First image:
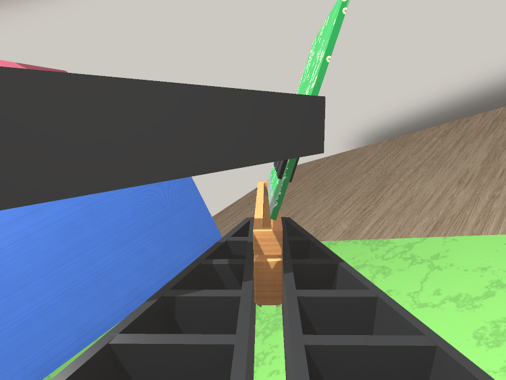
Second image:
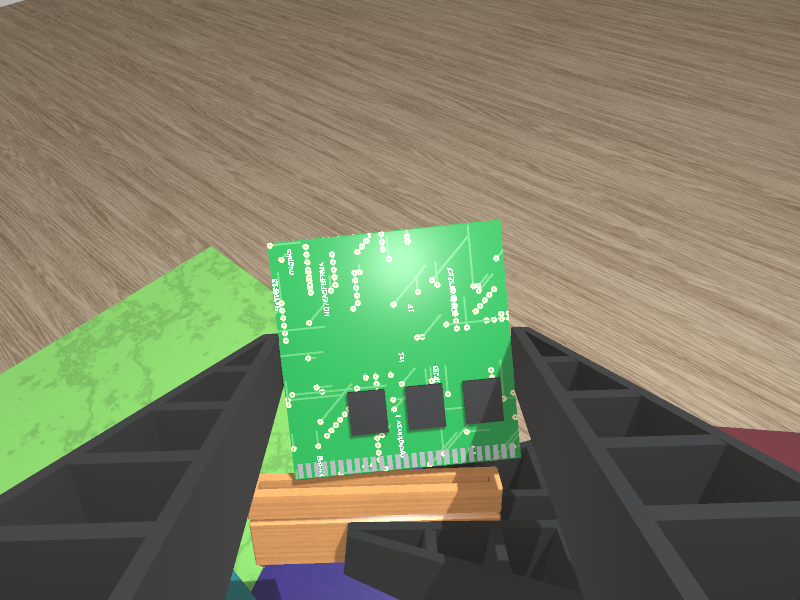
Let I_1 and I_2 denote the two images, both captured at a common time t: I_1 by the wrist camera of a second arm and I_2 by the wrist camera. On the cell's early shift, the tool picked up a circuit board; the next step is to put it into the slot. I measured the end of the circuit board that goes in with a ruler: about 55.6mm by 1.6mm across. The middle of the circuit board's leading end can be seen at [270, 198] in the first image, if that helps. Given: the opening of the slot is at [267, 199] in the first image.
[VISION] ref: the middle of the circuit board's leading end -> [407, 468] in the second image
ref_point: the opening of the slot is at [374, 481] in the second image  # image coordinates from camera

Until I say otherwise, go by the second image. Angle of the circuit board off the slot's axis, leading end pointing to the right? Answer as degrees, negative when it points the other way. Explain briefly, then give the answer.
Leading end at [407, 468]
50 mm back along its center line: [387, 265]
If it were straight, that would be at [403, 277]
The difference has a component of 14.9 px to the left
At about 4.44 px/mm, that's 14.9 / 4.44 = 3.4 mm
Its tail end leans asin(3.4 / 50) = 4° that way, so its leading end points to the right
Answer: 4

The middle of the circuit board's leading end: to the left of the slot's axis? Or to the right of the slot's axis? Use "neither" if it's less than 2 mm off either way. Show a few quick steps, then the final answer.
Leading end at [407, 468], slot at [374, 481]
Gap along the axis ≈ 2.9 mm
Pushed straight in, it lands at [408, 477]
Its miss has a component of 34.1 px to the right
Scale that way ≈ 4.04 px/mm
Offset = 34.1 / 4.04 = 8.4 mm
Answer: Right

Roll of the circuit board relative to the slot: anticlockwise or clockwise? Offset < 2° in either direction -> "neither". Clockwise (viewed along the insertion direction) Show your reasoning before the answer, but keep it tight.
Across its leading end, its midline runs from [299, 478] to [517, 457]
Matched to the slot, that would run from [299, 478] to [517, 457]
So it's rolled about 0°
Answer: neither

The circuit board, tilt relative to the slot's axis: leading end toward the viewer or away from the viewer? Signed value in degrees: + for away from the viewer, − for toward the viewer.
-19
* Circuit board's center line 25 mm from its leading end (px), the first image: [294, 125]
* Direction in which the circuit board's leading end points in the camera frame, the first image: [-0.30, 0.94, 0.17]
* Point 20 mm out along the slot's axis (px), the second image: [370, 413]
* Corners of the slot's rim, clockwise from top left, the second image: [259, 480], [488, 473], [490, 482], [257, 489]
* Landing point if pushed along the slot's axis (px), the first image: [270, 206]
